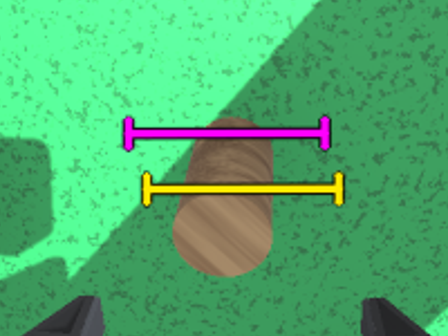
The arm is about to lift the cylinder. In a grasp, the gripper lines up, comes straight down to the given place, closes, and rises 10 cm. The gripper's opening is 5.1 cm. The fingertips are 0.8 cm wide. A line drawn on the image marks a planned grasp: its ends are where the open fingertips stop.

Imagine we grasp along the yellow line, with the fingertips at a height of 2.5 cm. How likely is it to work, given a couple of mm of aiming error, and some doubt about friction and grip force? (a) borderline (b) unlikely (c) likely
c
